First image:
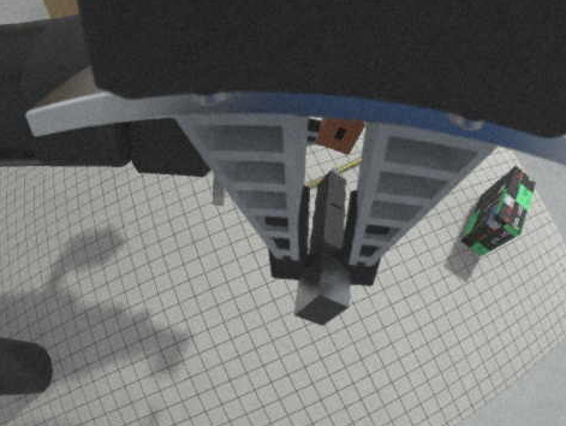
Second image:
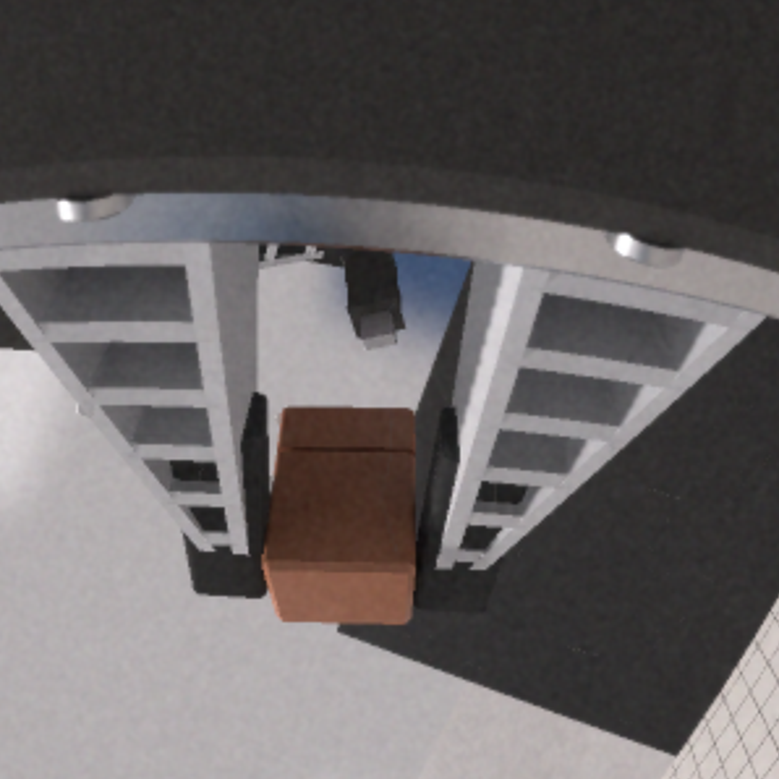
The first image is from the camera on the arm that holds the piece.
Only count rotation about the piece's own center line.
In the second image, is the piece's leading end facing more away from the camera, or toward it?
toward

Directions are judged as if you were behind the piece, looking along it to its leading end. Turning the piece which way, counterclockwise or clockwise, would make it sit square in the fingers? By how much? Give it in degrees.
30° counterclockwise
